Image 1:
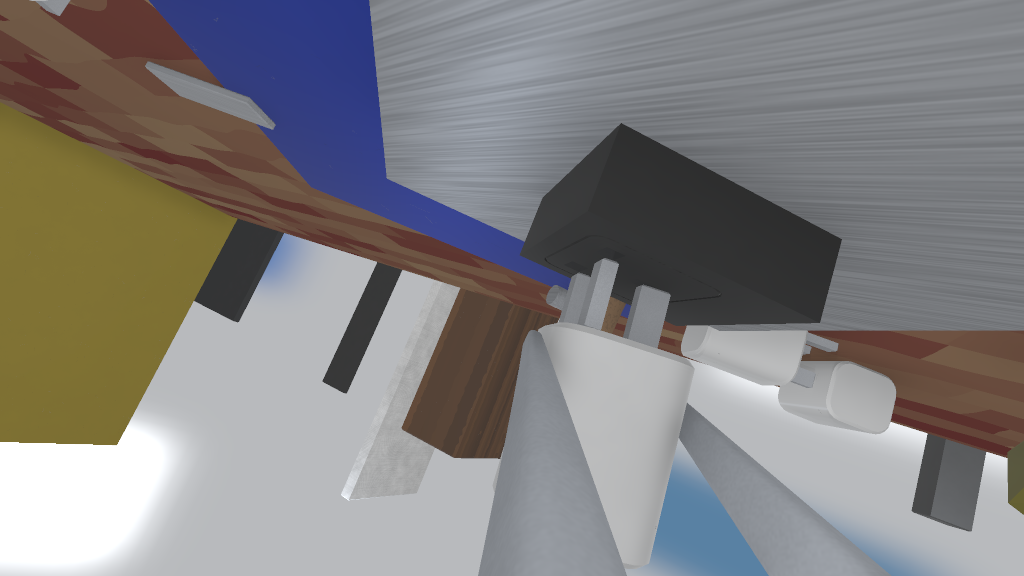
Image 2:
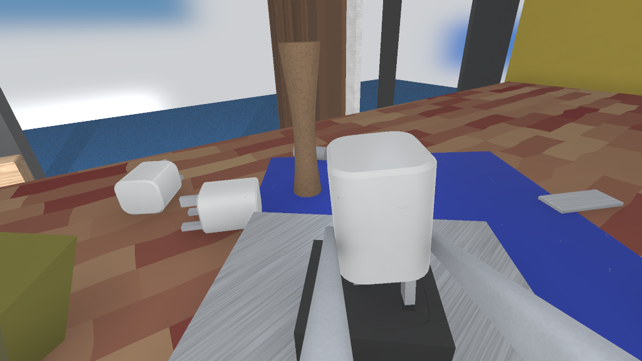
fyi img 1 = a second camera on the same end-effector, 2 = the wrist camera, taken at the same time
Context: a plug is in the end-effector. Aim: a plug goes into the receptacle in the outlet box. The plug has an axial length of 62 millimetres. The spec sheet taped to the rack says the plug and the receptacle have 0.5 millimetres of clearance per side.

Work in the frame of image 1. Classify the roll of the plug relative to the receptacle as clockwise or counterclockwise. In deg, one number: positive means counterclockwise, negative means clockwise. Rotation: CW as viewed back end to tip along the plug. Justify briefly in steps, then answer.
Across its tip, its midline runs from (585, 266) to (667, 294)
Matched to the receptacle, that would run from (587, 266) to (665, 294)
So it's rolled about 6° counterclockwise
Answer: +6
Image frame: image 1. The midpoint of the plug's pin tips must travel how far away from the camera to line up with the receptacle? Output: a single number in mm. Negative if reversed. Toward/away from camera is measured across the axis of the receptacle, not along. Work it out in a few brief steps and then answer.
Image 1: tip at (627, 280), receptacle at (622, 275)
Image 2: tip at (379, 280), receptacle at (381, 280)
Let g be the gap along the axis, d the offset away from image 1's camera, and s the offset to the right in image 1
s ≈ 1.5 mm
In image 1 it looks 0.9 mm out along the axis: 0.96 g + 0.28 d = 0.9
In image 2 it looks -1.1 mm across the axis (right is positive): -0.52 d - 0.86 s = -1.1
Solving: g = 1.0 mm, d = -0.4 mm
Answer: +0.4
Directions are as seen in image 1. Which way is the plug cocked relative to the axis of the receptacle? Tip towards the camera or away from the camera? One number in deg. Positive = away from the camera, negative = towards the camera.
-2
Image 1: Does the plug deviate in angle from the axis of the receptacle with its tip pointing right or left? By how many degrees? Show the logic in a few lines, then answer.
Tip at (627, 280)
30 mm back along its center line: (596, 392)
If it were straight, that would be at (588, 389)
The difference has a component of 8.9 px right
At about 4.11 px/mm, that's 8.9 / 4.11 = 2.2 mm
Its back end leans asin(2.2 / 30) = 4° that way, so its tip points left
Answer: 4° left
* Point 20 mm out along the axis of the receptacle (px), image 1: (597, 346)
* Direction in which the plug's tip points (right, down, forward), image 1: [0.29, -0.94, 0.16]
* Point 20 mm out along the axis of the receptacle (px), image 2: (385, 245)
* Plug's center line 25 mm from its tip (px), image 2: (378, 234)
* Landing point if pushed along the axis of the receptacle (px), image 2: (379, 282)
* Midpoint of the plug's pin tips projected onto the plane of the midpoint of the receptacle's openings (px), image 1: (628, 276)
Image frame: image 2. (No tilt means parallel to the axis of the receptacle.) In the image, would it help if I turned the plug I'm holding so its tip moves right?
No
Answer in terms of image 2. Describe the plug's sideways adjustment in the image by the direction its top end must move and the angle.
Right, 5°
